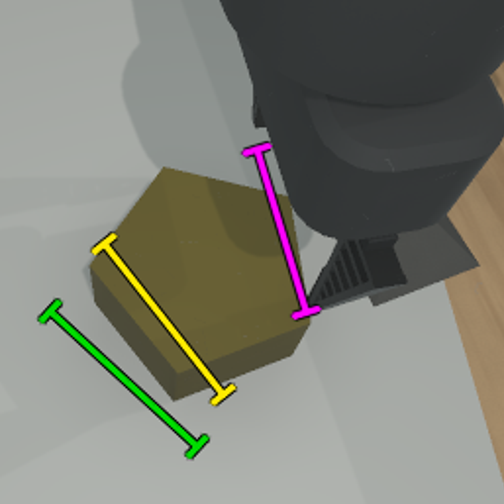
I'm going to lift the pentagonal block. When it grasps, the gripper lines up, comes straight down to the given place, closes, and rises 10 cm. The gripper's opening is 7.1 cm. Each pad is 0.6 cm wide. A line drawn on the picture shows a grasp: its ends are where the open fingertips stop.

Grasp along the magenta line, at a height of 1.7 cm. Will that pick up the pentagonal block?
No
